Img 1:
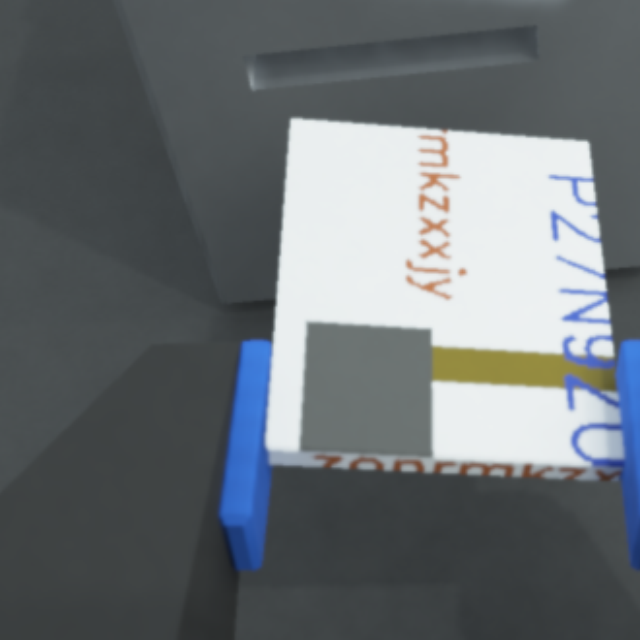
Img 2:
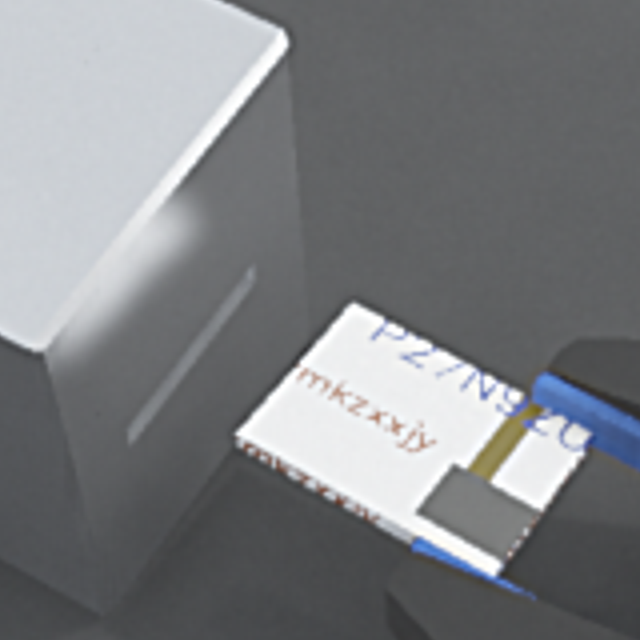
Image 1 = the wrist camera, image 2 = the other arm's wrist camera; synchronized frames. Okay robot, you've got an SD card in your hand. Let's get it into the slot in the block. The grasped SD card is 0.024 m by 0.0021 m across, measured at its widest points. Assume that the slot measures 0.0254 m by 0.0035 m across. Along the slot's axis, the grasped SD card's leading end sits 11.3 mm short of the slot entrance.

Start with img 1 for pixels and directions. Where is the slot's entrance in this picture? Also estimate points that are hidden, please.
(391, 58)

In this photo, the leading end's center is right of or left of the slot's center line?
right

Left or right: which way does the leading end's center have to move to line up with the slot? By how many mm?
left, 4.0 mm

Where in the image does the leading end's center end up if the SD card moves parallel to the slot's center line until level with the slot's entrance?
(437, 54)

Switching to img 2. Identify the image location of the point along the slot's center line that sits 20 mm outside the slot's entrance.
(343, 433)

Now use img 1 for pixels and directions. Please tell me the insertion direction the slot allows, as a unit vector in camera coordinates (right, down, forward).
[-0.02, -0.80, 0.59]

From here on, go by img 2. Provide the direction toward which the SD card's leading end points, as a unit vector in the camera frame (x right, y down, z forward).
[-0.85, -0.47, 0.23]

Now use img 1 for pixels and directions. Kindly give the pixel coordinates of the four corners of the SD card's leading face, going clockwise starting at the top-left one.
(291, 117), (587, 140), (582, 160), (291, 137)

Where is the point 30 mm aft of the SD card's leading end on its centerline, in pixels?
(446, 441)

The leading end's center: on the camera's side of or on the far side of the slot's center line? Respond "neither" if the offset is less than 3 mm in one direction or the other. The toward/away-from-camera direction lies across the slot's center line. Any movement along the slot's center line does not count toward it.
neither

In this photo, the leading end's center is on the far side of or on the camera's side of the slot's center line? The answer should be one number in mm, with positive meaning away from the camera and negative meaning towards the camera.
-0.3

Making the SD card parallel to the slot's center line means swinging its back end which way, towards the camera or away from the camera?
towards

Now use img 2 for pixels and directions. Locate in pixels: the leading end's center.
(295, 372)

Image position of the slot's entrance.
(192, 354)

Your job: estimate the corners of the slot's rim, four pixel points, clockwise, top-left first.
(253, 264), (255, 281), (130, 446), (126, 430)

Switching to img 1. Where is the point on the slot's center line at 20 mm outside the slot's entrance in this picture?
(390, 216)

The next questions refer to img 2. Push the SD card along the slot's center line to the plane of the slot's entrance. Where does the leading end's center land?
(212, 329)

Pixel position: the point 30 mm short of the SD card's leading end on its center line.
(527, 500)

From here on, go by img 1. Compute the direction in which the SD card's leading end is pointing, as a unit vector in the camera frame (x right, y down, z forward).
[-0.02, -0.83, 0.56]

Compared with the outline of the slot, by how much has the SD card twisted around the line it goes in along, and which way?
Clockwise, 12°.

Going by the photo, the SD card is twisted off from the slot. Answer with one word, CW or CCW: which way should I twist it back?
CCW

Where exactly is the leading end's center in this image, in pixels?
(439, 139)

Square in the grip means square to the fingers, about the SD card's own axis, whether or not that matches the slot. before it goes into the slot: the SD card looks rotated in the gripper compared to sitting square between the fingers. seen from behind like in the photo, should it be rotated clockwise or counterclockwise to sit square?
counterclockwise
